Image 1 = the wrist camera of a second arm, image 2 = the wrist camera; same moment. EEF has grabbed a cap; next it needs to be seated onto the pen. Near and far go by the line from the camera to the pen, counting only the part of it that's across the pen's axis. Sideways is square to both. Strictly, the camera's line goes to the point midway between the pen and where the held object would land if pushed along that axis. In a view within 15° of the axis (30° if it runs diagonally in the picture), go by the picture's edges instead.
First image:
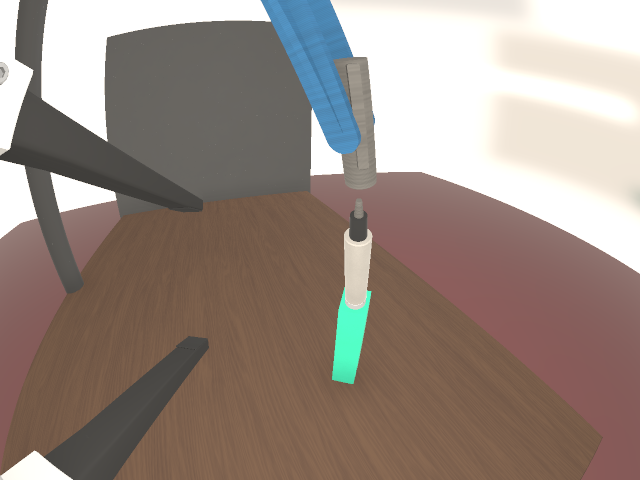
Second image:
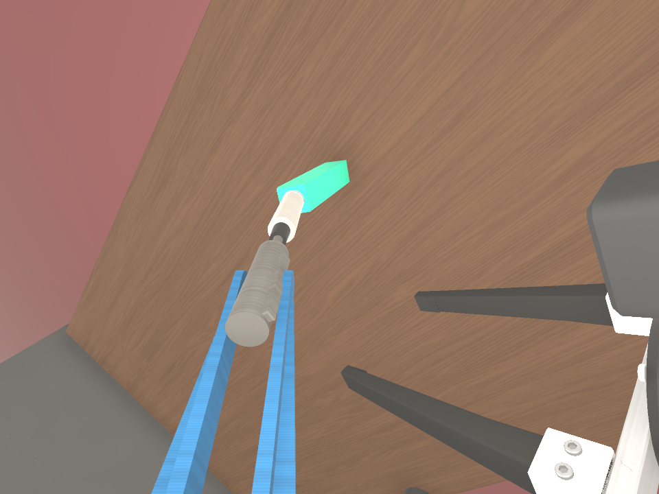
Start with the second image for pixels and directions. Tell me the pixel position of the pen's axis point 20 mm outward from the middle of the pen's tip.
(268, 262)
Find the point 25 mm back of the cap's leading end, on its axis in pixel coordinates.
(263, 282)
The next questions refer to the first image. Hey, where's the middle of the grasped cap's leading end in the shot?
(360, 181)
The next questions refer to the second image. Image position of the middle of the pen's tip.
(275, 246)
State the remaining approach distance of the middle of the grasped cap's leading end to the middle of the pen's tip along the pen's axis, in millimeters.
12.0 mm
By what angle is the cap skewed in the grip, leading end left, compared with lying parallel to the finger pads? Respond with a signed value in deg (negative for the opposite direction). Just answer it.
-1
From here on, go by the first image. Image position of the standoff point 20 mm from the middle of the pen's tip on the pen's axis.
(359, 164)
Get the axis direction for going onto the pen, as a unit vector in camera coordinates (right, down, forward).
[0.08, 0.69, 0.72]
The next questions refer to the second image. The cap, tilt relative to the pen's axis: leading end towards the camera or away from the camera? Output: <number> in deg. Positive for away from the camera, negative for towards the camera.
-5
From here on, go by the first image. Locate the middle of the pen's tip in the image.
(359, 200)
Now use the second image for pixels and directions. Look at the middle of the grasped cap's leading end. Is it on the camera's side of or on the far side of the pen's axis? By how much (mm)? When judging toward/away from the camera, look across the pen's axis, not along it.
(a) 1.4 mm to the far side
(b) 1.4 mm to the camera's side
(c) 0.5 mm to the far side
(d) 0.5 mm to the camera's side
b
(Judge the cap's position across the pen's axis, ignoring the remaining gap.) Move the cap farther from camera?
Yes
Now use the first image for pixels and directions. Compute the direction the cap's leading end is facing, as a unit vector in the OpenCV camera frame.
[0.16, 0.72, 0.68]
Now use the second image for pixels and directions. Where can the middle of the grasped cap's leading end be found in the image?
(273, 253)
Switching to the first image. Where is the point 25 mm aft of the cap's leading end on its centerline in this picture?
(356, 128)
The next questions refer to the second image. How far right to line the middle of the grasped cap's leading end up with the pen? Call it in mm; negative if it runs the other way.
-0.5
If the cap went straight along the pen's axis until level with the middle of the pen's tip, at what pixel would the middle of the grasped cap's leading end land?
(277, 244)
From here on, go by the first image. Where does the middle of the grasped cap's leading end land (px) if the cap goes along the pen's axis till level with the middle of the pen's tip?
(360, 201)
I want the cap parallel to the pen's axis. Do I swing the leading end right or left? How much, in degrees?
5° left
